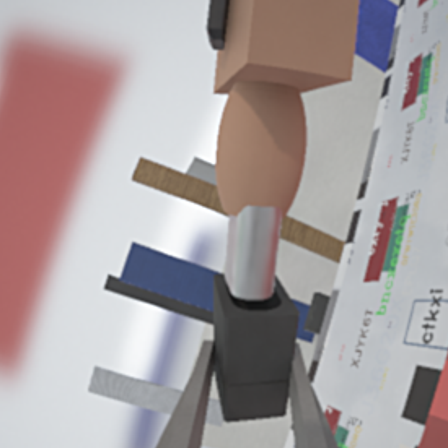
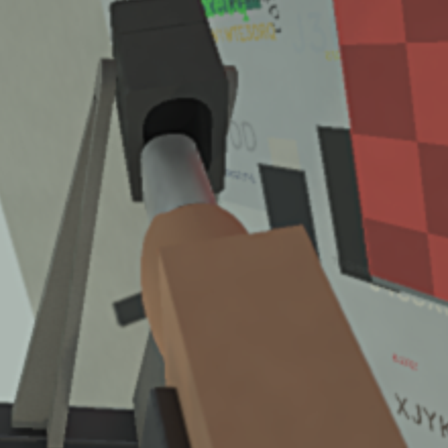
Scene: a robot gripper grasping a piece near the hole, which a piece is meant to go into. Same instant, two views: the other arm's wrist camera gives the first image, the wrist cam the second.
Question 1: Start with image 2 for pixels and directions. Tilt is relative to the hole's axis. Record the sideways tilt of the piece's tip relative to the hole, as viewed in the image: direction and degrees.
Left, 3°

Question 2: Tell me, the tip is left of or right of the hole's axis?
Left

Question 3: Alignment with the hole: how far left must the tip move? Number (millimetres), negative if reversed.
-2.7

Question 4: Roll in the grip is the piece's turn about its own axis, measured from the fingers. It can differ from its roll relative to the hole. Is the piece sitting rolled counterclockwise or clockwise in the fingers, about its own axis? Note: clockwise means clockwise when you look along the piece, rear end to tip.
Counterclockwise

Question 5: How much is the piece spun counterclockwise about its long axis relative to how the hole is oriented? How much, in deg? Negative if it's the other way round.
1

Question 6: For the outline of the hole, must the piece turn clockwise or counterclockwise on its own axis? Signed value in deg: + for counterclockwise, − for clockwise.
-1

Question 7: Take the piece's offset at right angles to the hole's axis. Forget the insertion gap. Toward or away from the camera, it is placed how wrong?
Too far away from the camera

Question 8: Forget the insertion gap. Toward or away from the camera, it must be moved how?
Toward the camera

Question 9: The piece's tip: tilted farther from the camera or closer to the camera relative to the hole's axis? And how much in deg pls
3° farther
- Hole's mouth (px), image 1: [252, 292]
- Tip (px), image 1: [247, 285]
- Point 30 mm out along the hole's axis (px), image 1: [259, 176]
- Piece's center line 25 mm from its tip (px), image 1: [256, 184]
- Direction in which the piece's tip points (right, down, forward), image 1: [-0.09, 0.91, 0.41]
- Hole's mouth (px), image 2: [177, 144]
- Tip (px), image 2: [168, 173]
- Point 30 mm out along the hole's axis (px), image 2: [203, 255]
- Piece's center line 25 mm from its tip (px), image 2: [195, 260]
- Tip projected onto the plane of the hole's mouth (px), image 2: [166, 161]
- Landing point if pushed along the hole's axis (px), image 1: [247, 298]

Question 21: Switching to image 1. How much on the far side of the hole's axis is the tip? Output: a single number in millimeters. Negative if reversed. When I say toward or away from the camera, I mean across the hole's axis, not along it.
-4.0

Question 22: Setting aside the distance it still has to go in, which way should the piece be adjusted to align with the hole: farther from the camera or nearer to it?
Farther
